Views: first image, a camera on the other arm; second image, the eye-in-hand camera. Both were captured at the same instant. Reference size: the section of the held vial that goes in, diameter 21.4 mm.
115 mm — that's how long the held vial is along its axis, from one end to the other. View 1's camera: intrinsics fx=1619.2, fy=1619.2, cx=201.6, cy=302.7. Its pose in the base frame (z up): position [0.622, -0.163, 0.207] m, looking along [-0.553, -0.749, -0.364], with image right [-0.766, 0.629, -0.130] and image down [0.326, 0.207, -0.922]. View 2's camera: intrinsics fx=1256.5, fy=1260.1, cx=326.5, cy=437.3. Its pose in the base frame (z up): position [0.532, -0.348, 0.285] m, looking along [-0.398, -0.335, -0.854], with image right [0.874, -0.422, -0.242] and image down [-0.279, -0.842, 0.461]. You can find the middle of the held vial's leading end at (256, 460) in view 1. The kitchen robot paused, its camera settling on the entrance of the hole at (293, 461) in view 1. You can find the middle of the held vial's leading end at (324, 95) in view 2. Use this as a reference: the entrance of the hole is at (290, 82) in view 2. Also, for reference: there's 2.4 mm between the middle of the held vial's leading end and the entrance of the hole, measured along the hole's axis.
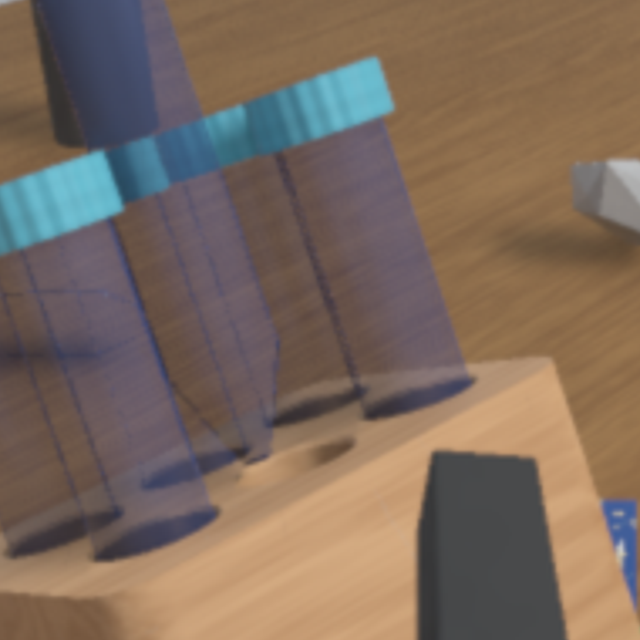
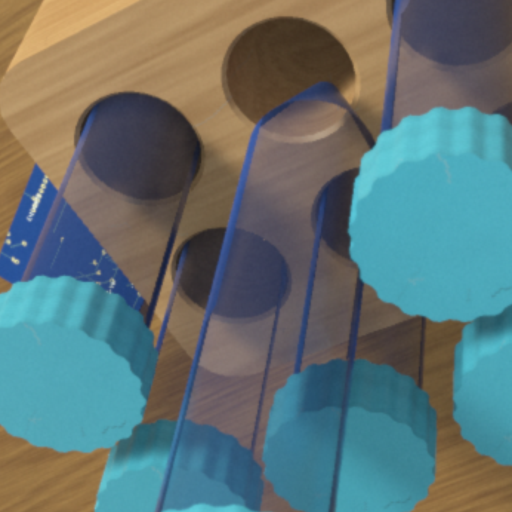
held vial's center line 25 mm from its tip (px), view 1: (212, 330)
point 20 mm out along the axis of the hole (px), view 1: (257, 357)
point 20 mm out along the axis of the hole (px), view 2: (277, 145)
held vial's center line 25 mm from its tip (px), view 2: (309, 178)
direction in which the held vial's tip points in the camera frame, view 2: [0.10, -0.72, 0.69]
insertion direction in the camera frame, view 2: [0.09, -0.71, 0.70]
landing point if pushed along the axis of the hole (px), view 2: (326, 88)
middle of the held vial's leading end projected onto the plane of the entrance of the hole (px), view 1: (261, 472)

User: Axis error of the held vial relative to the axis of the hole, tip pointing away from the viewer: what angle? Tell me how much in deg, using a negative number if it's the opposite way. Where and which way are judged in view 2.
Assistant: 0

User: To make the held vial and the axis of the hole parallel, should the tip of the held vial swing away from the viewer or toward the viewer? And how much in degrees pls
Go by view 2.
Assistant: 0 degrees

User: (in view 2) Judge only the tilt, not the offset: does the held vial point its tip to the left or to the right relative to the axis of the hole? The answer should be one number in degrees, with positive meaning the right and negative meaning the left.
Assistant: 0

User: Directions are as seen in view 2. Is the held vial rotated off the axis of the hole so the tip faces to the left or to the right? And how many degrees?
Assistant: 0 degrees
